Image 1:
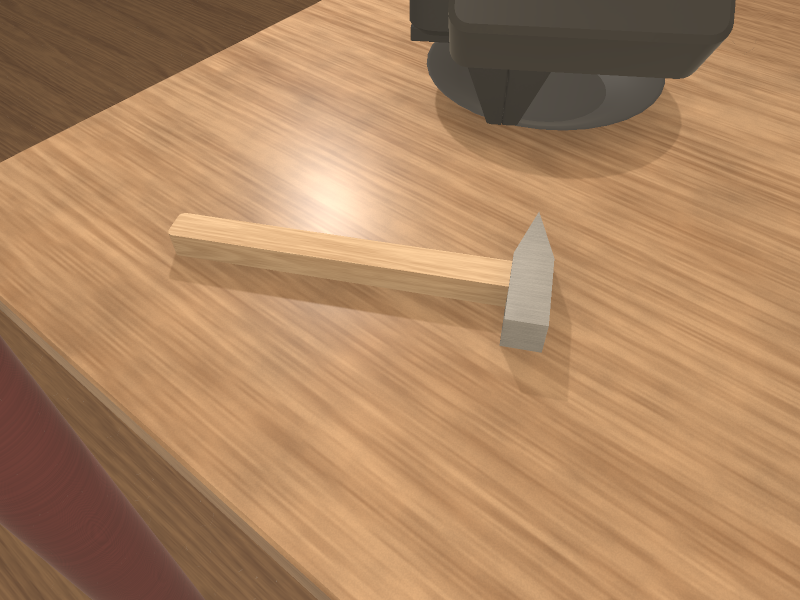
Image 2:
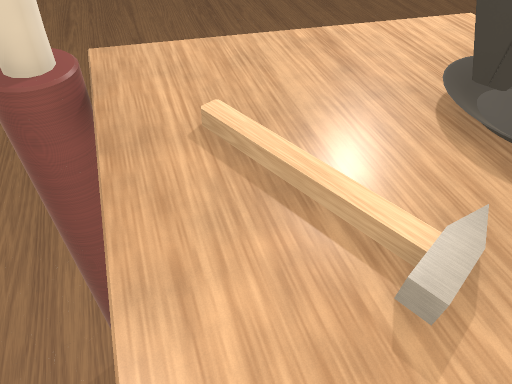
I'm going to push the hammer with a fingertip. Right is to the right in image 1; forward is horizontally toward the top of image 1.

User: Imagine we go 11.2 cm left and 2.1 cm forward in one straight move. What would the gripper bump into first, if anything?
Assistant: Nothing
